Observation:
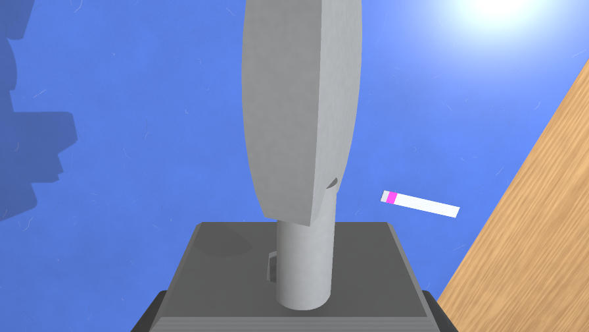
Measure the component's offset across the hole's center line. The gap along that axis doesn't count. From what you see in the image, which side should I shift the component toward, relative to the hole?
The left

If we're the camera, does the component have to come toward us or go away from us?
away from us

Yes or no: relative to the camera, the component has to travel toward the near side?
No

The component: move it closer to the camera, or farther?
Farther

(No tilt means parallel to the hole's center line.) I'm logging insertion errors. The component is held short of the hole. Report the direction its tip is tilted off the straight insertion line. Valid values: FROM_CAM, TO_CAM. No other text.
TO_CAM

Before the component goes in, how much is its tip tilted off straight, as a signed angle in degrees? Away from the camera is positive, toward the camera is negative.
-2°

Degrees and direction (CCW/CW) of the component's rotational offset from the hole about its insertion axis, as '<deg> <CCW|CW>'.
22 CW
